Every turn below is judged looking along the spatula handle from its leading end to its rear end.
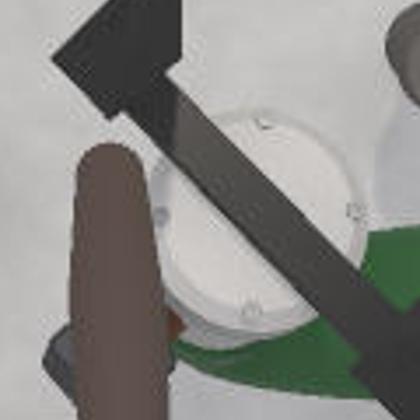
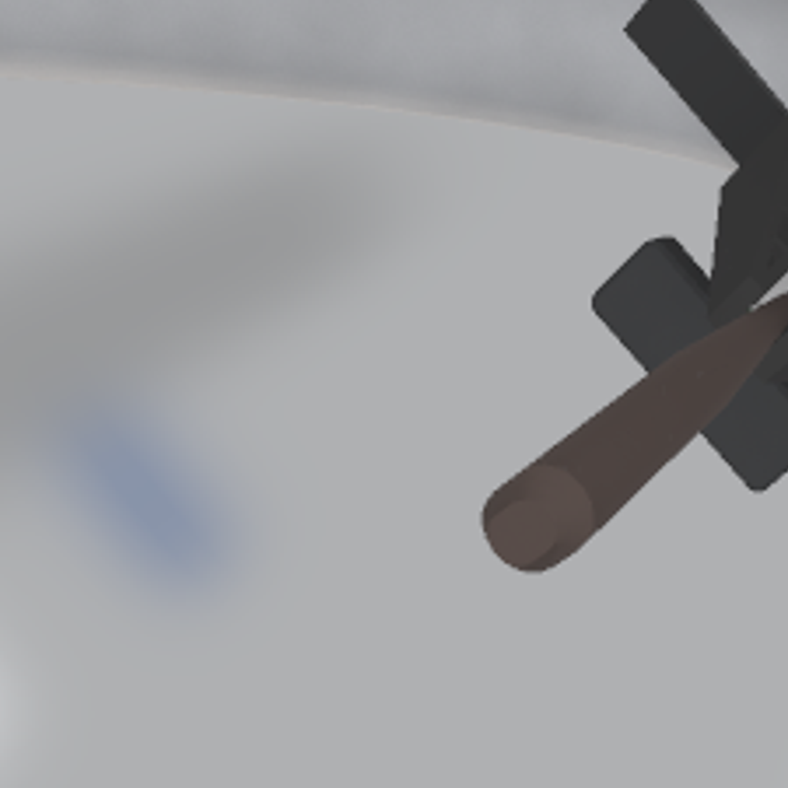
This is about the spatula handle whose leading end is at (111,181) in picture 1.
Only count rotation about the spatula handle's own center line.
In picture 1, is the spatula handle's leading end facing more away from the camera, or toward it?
Away
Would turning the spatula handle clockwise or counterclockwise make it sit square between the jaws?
Counterclockwise
